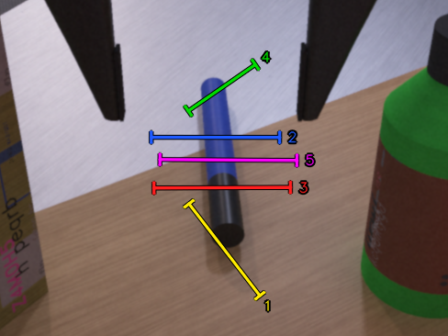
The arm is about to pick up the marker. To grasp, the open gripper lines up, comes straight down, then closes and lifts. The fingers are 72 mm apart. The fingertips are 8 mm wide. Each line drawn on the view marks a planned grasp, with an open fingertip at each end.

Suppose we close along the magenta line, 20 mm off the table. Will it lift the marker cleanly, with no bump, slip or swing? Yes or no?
No
